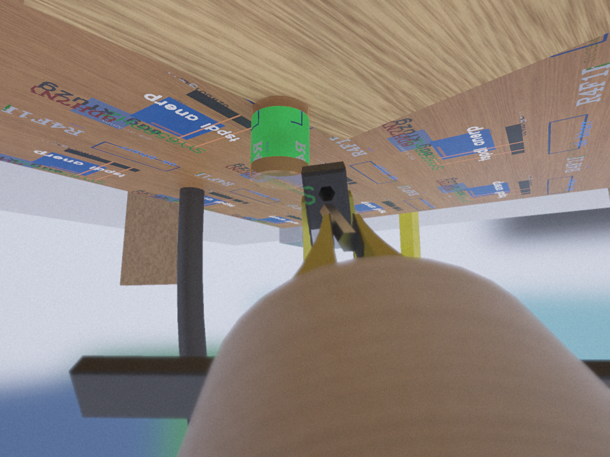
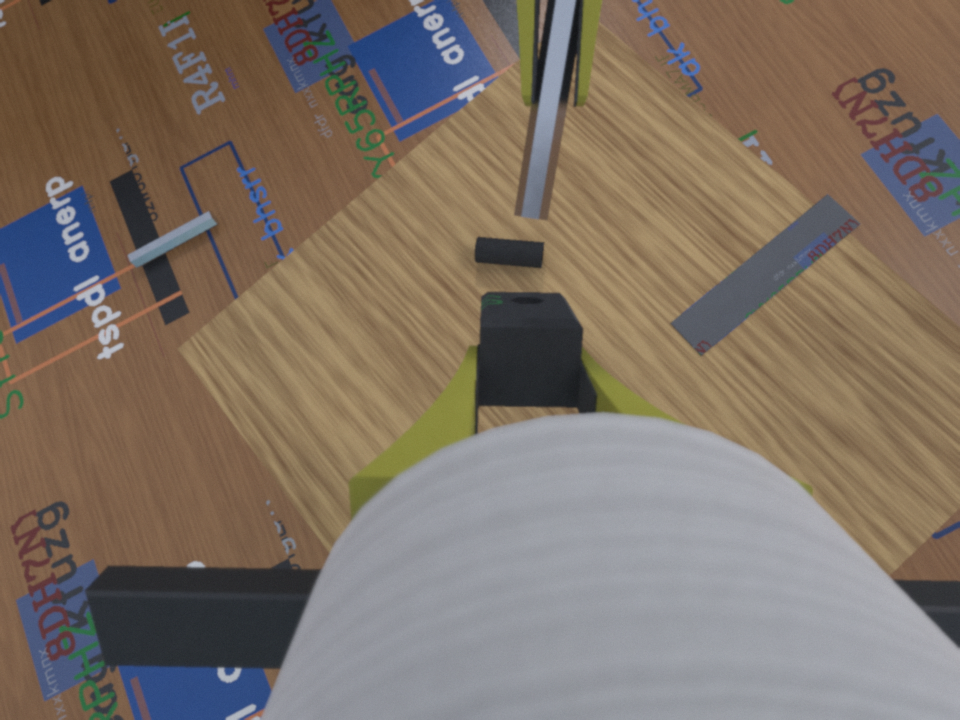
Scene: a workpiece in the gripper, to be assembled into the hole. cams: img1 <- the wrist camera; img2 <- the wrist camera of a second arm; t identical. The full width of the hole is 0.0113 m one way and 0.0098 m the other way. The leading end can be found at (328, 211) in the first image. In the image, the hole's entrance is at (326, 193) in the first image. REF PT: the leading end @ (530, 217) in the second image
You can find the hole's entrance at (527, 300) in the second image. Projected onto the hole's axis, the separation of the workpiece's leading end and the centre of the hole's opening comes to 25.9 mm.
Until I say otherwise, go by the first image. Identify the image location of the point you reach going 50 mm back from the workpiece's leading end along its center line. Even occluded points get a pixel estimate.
(345, 236)

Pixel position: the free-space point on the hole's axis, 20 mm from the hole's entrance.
(327, 202)

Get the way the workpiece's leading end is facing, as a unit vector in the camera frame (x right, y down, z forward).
[-0.10, -0.28, 0.96]

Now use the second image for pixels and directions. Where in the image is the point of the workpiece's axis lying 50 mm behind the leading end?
(561, 31)

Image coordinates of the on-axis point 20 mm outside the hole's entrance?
(530, 236)

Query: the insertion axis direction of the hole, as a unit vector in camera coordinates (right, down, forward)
[-0.01, 0.95, 0.32]

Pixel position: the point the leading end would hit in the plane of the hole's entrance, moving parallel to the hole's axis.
(527, 303)

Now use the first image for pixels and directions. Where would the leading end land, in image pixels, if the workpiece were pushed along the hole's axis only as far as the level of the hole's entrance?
(326, 199)

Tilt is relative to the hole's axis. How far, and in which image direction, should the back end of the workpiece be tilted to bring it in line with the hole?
7° to the left

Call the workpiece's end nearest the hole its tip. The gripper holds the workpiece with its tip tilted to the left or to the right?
The tip is tilted to the left.

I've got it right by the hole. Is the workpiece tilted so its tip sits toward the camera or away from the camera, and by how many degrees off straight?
Tip away from the camera, 3°

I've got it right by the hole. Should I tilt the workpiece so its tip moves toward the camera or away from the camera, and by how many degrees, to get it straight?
Tip toward the camera, 3°

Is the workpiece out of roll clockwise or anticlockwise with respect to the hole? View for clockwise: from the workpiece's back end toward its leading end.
clockwise

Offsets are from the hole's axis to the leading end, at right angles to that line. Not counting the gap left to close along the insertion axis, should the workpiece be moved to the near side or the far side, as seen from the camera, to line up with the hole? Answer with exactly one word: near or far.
near

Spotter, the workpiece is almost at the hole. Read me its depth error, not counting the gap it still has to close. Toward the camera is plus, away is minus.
-4 mm

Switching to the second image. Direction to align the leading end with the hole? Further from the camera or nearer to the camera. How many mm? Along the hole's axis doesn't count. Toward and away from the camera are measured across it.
further, 4 mm

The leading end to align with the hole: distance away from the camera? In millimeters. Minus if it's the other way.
4
